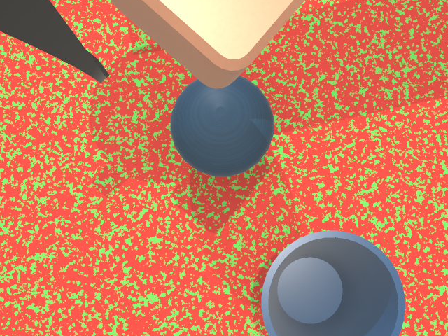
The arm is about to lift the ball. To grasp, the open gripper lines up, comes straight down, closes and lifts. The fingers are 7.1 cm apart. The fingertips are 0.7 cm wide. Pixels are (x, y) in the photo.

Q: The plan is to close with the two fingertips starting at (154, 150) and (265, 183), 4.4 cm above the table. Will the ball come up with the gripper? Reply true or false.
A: false
